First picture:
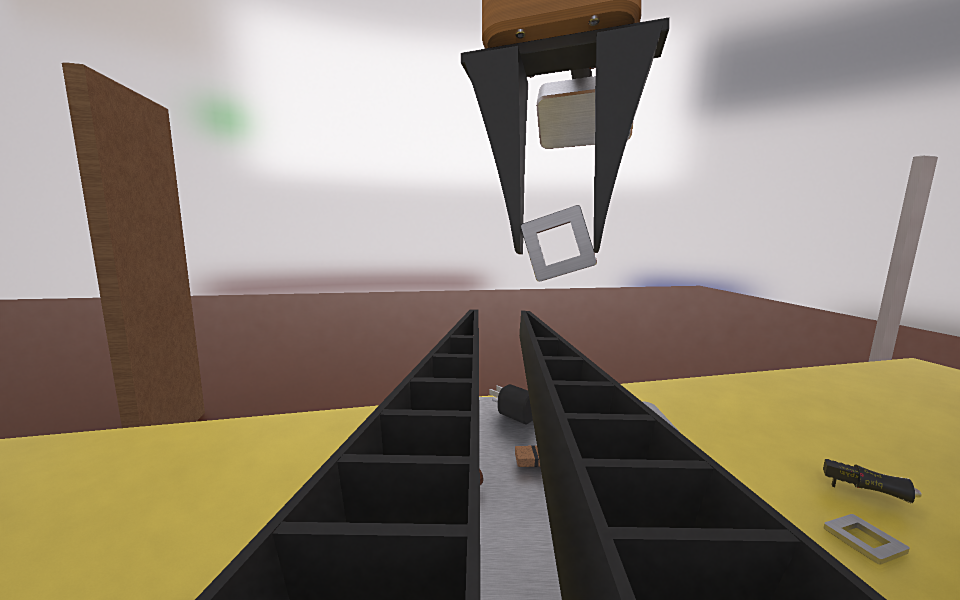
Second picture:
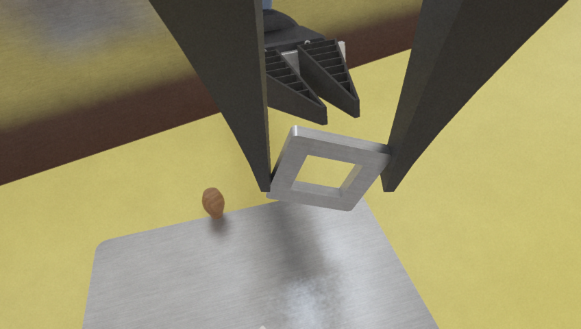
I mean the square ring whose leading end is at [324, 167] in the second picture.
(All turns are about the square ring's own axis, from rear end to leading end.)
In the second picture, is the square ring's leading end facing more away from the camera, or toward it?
away

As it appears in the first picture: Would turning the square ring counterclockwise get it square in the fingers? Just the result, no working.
no

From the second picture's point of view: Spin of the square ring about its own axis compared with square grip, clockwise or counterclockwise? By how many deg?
clockwise, 17 degrees
